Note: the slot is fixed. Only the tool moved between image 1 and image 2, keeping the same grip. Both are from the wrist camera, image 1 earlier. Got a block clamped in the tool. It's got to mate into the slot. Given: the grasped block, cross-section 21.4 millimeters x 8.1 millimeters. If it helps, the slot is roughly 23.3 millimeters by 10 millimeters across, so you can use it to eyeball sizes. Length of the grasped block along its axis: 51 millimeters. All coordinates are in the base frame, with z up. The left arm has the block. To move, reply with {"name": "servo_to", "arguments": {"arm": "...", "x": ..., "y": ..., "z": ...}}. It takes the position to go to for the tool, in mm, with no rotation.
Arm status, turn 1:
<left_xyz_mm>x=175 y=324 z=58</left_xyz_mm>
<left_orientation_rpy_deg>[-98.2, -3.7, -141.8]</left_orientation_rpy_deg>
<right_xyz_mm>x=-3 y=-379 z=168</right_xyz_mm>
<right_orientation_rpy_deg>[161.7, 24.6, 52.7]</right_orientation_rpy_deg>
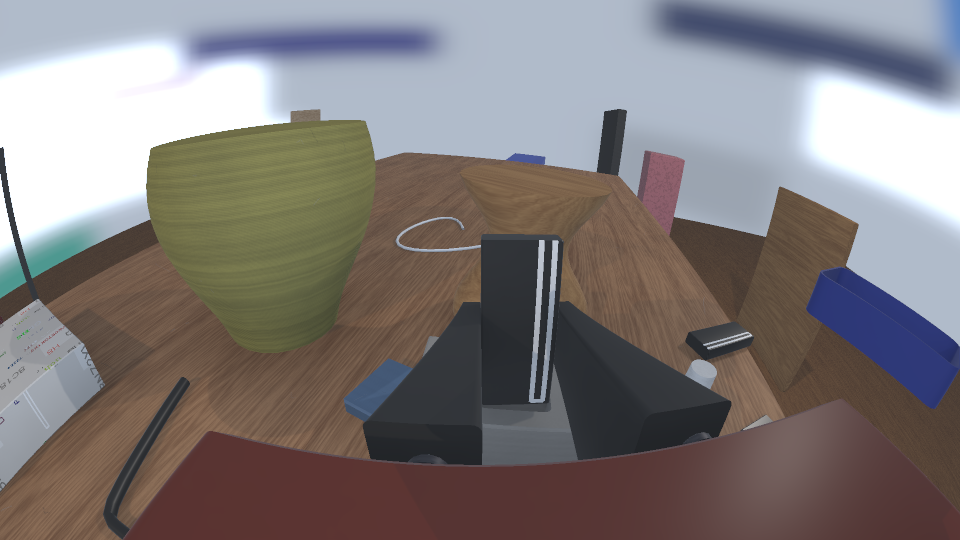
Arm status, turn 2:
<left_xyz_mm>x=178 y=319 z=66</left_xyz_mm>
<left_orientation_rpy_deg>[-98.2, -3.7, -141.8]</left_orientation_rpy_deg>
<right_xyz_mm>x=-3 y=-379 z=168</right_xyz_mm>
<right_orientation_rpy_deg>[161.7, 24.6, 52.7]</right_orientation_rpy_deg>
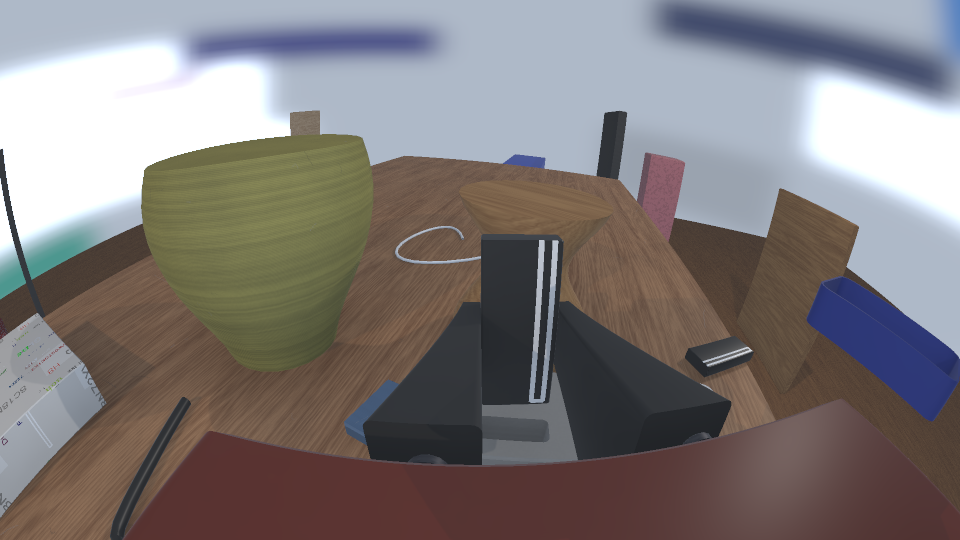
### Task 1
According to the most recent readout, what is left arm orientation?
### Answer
[-98.2, -3.7, -141.8]

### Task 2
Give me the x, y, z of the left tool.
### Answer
x=178 y=319 z=66

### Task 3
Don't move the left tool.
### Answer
{"name": "servo_to", "arguments": {"arm": "left", "x": 178, "y": 319, "z": 66}}
